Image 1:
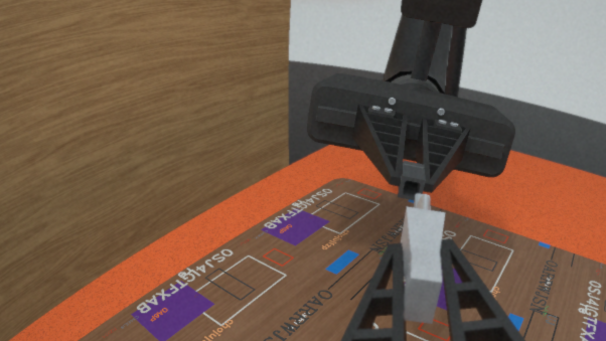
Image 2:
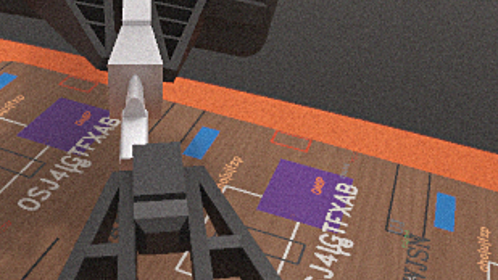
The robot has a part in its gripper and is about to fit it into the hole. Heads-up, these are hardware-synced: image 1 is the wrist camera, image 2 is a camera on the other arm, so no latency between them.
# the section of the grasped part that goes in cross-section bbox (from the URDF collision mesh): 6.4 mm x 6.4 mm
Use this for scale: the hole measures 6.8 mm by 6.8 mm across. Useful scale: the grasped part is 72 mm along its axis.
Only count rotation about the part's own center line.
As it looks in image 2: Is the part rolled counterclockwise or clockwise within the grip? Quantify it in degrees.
14° counterclockwise
